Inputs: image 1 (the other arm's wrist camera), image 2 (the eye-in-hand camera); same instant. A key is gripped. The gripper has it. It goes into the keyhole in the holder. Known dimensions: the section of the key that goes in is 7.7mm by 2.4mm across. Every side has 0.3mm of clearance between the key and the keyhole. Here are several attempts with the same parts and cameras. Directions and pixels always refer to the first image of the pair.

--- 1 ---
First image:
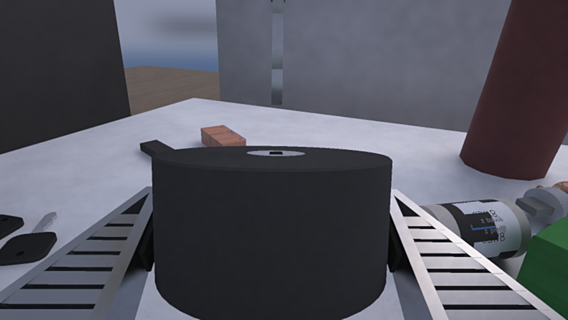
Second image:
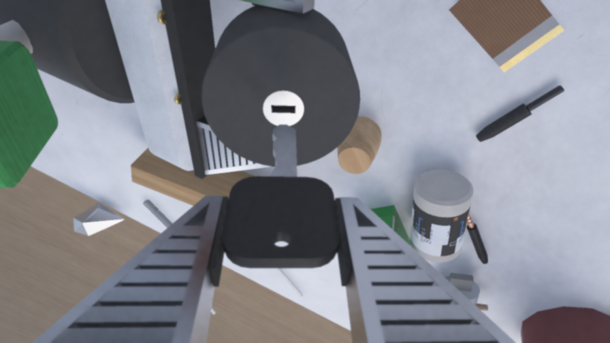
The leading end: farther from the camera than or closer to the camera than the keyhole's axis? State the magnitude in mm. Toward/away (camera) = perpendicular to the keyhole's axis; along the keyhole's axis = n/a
0.0 mm

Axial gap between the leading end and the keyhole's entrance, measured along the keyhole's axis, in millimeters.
11.1 mm

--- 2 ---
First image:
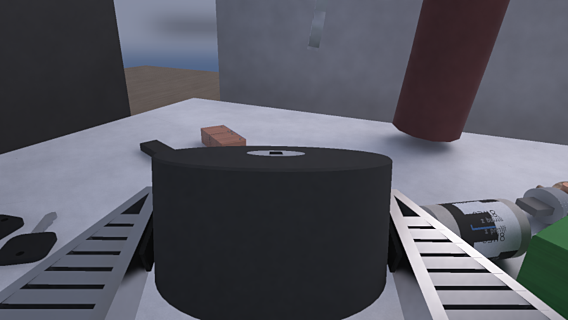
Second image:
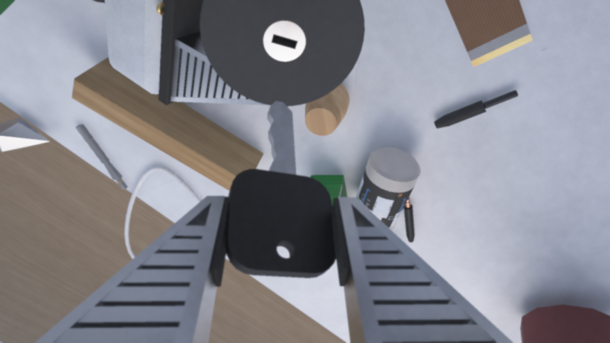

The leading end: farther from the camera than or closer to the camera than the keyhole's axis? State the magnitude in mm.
Farther, 0.7 mm

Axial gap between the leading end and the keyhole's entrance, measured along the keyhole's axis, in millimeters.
24.1 mm

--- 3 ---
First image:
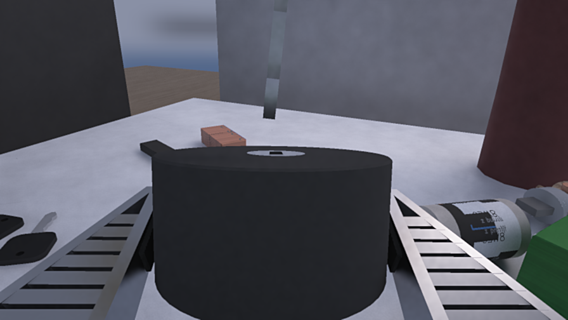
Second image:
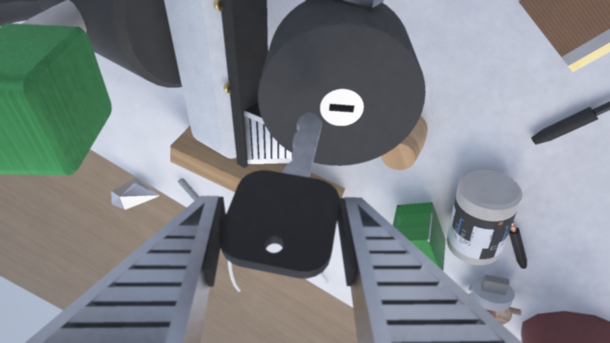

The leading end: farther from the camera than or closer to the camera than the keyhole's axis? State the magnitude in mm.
Closer, 9.8 mm

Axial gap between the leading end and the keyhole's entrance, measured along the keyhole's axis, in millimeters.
8.0 mm

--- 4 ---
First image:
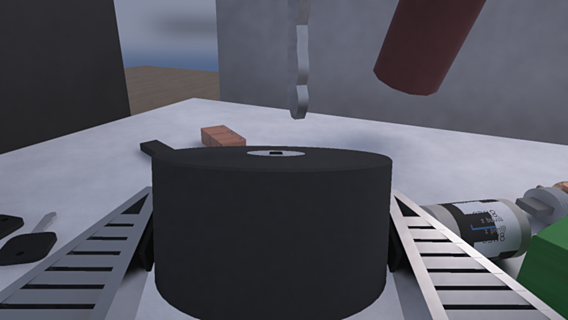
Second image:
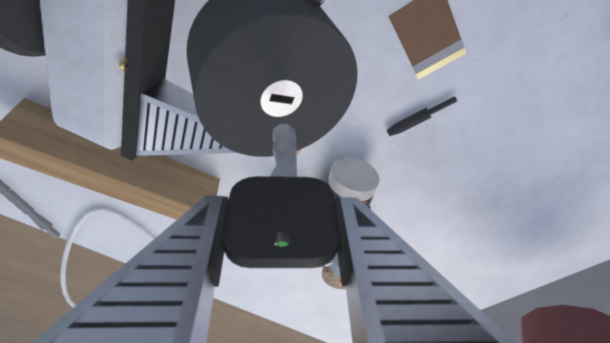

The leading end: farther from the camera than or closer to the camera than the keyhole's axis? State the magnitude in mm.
0.0 mm

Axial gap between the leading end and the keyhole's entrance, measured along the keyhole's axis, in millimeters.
8.3 mm

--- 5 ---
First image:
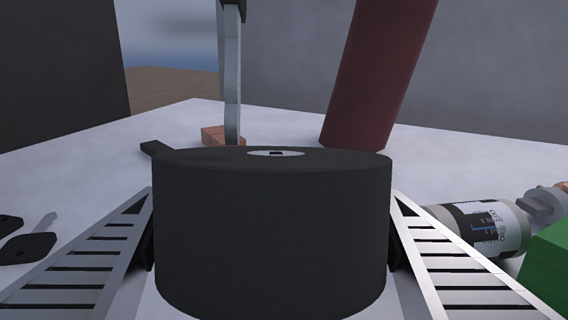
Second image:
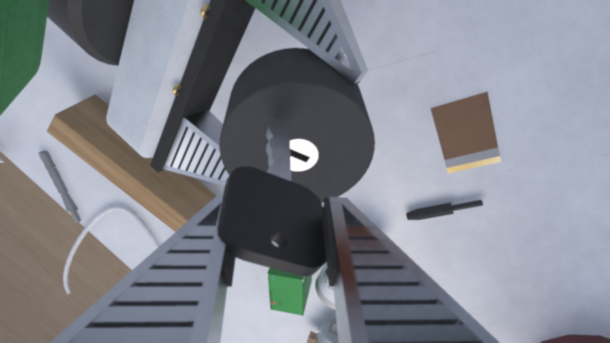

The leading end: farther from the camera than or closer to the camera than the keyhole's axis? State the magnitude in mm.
Closer, 11.9 mm

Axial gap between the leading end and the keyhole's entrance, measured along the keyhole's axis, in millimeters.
2.6 mm
